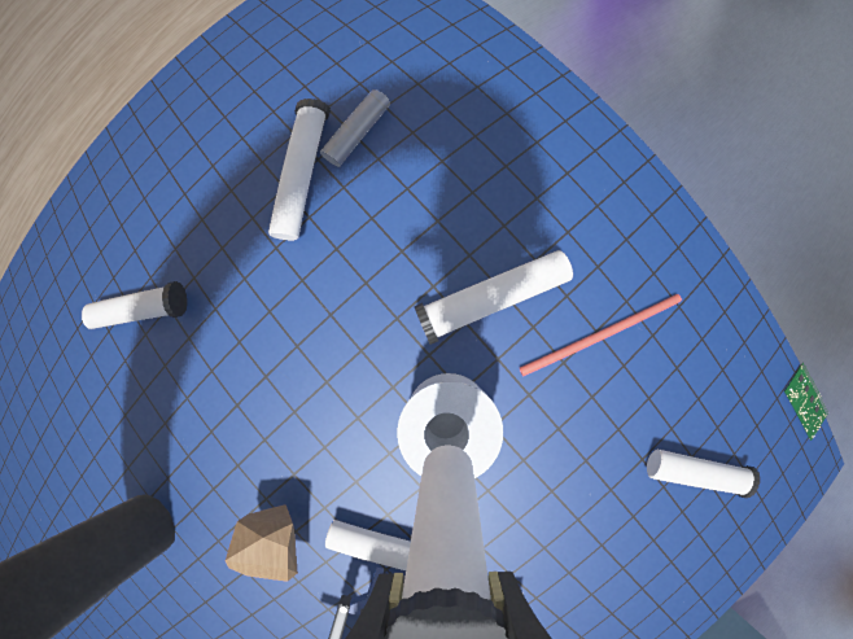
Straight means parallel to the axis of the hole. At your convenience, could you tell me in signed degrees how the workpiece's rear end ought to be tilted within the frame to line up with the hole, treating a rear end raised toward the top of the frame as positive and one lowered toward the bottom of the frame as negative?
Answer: +7°
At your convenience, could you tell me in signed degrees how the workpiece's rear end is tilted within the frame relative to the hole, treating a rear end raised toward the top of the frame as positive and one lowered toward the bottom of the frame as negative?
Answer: -7°
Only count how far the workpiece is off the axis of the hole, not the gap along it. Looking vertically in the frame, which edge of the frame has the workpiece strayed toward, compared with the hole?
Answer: The bottom edge
